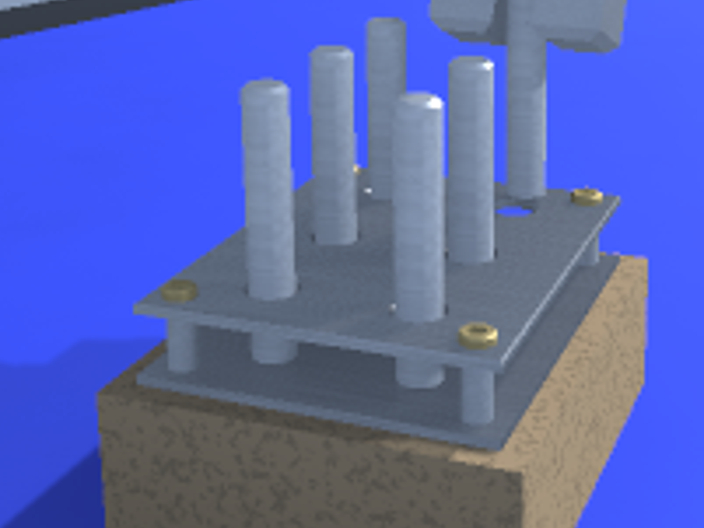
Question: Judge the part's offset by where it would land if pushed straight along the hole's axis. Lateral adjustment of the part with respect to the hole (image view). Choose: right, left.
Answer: Left
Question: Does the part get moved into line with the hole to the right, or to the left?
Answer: left
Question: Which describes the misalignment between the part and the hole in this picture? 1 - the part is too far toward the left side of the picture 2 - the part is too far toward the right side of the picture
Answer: 2
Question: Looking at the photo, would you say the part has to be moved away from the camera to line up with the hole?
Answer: No
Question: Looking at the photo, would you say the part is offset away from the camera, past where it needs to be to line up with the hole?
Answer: Yes
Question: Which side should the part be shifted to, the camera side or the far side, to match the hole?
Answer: The camera side, 6 mm.
